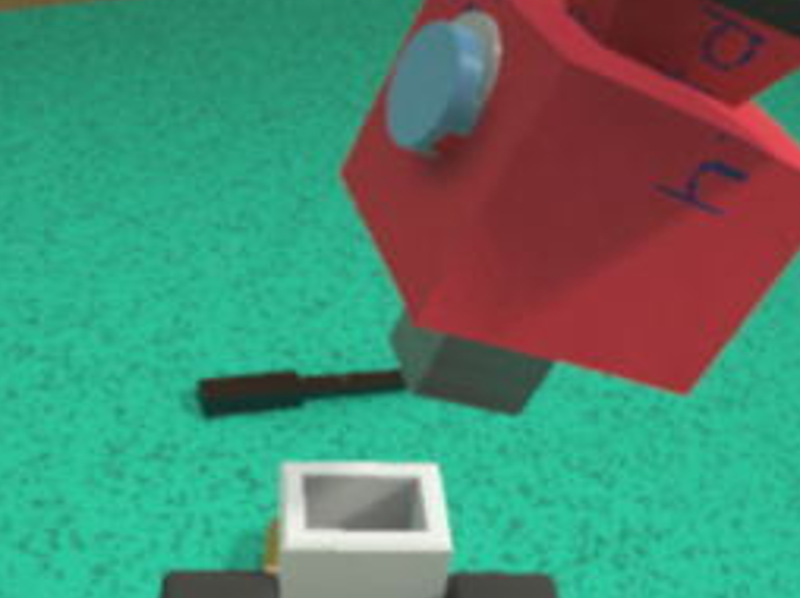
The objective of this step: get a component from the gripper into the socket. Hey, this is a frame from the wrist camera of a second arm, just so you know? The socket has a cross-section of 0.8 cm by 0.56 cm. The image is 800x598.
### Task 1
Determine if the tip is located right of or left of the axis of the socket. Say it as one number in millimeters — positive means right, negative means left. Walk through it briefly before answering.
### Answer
Tip at (452, 379), socket at (363, 500)
Gap along the axis ≈ 10.9 mm
Pushed straight in, it lands at (432, 511)
Its miss has a component of 70.5 px right
Scale that way ≈ 14.99 px/mm
Offset = 70.5 / 14.99 = 4.7 mm
Answer: 4.7
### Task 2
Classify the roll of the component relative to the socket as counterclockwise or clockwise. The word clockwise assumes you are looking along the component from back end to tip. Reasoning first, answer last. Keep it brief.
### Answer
Across its tip, its midline runs from (397, 368) to (503, 390)
Matched to the socket, that would run from (395, 359) to (506, 399)
So it's rolled about 12° counterclockwise
Answer: counterclockwise
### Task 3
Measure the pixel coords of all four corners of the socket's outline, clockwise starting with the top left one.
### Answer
(302, 473), (418, 474), (426, 530), (304, 528)
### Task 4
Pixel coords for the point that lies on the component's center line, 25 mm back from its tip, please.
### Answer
(672, 26)
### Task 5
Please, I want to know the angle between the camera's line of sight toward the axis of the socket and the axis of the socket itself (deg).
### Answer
48°
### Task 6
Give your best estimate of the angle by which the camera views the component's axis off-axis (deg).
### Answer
61°
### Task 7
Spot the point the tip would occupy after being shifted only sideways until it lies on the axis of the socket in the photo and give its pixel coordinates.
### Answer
(374, 367)
